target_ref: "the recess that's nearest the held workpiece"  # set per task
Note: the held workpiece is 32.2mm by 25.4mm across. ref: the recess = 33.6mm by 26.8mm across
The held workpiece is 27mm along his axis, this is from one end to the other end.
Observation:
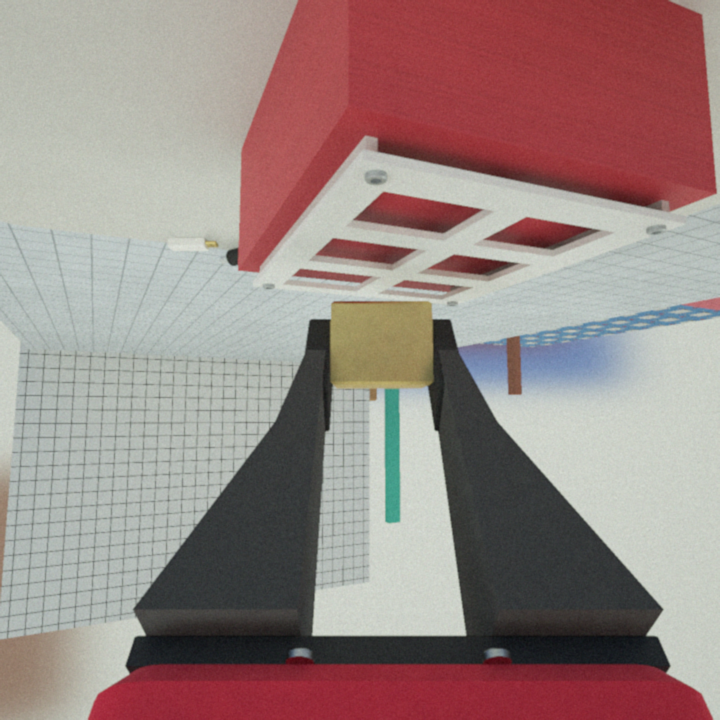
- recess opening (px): (365, 255)
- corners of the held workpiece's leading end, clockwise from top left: (334, 301), (428, 301), (420, 315), (337, 315)
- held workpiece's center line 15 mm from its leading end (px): (380, 352)
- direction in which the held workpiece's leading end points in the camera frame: [0.00, -0.99, 0.12]
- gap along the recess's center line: 19 mm
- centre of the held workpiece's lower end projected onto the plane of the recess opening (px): (379, 255)
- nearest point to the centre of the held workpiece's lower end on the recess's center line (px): (365, 308)
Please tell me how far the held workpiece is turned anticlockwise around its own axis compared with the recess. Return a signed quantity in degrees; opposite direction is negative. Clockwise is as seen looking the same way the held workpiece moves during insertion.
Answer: 22.5
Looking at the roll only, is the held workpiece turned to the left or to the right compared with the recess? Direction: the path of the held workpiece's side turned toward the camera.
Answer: left
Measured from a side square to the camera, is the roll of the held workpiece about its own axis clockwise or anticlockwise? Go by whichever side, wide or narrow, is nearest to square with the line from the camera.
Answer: clockwise
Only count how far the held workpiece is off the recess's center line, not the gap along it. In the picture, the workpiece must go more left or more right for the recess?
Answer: More left
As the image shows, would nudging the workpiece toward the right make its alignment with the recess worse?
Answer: Yes
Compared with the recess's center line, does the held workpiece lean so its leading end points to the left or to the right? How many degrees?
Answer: 0.0°
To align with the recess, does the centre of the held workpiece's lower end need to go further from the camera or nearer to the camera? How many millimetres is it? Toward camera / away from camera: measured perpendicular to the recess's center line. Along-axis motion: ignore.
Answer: 1 mm further
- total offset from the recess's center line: 5 mm
